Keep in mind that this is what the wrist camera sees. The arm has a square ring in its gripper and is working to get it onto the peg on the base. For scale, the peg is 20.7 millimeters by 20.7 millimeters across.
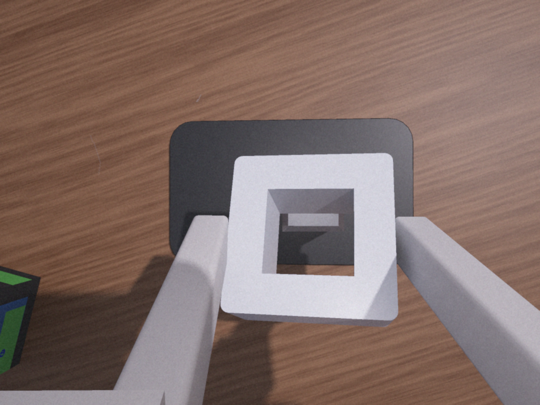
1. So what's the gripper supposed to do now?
Swing the square ring's tail end 6° right and 20° down in the image, pivoting on its leading end. Move the square ring 14.3 mm up in the image. Then guide it straight on.
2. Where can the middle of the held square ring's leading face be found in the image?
(315, 249)
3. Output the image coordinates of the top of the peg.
(313, 200)
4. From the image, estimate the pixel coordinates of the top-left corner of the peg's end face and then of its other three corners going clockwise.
(288, 175), (338, 175), (338, 225), (288, 225)
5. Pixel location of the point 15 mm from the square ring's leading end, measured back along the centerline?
(310, 235)
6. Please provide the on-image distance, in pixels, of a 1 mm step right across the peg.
3.0
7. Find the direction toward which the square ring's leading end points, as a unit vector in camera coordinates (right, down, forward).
[0.18, 0.34, 0.92]
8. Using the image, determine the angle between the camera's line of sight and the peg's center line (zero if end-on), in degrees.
2°
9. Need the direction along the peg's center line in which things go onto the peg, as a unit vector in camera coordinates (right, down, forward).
[0.07, 0.01, 1.00]
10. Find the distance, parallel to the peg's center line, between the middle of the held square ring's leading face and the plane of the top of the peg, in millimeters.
Hard to tell when looking along the axis: roughly 18 to 33 mm. A side view would help.
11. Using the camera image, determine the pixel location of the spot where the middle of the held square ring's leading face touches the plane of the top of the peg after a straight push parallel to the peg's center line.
(313, 243)
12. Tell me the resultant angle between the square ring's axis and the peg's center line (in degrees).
21°
